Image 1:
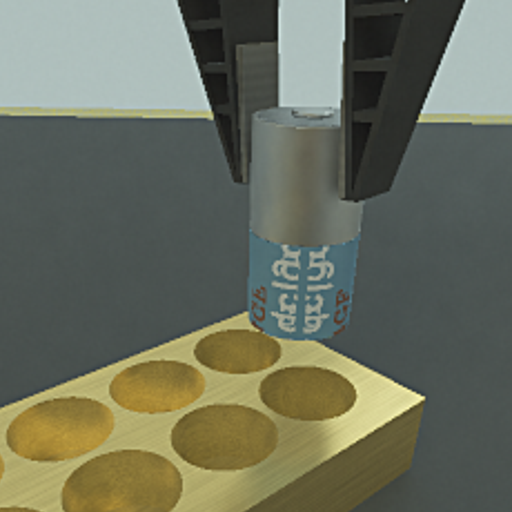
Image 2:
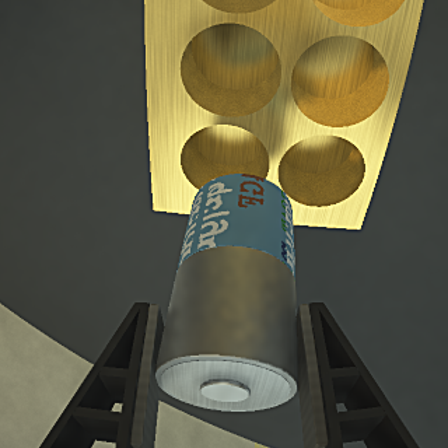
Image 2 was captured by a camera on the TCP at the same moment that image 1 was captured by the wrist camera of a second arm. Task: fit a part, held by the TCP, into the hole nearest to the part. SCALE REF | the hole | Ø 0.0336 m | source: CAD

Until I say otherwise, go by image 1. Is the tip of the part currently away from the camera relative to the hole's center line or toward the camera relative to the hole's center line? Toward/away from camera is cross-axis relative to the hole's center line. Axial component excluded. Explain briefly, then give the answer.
Image 1: leading end at [298, 317], hole at [307, 391]
Image 2: leading end at [242, 213], hole at [224, 163]
Let g be the gap along the axis, d the offset away from image 1's camera, and s the offset to the right in image 1
s ≈ -4.9 mm
In image 1 it looks 24.0 mm out along the axis: 0.83 g + 0.56 d + 0.01 s = 24.0
In image 2 it looks 8.3 mm across the axis (right is positive): 0.73 d - 0.68 s = 8.3
Solving: g = 24.4 mm, d = 6.8 mm
Final answer: Away

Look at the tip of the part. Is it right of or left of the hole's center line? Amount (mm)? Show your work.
Leading end at [298, 317], hole at [307, 391]
Gap along the axis ≈ 24.5 mm
Pushed straight in, it lands at [294, 379]
Its miss has a component of 14.1 px left
Scale that way ≈ 2.89 px/mm
Offset = 14.1 / 2.89 = 4.9 mm
Final answer: 4.9 mm left
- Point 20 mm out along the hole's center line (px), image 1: [311, 340]
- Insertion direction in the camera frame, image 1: [0.00, 0.82, 0.57]
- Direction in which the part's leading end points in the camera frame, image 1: [-0.01, 0.82, 0.57]
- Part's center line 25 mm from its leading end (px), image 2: [236, 272]
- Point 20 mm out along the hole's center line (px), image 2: [218, 197]
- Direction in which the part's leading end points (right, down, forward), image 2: [0.08, -0.55, 0.83]
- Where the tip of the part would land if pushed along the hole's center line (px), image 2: [246, 169]

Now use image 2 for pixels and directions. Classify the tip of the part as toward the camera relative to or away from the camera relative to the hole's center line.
Away

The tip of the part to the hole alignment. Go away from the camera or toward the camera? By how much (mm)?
1.4 mm toward
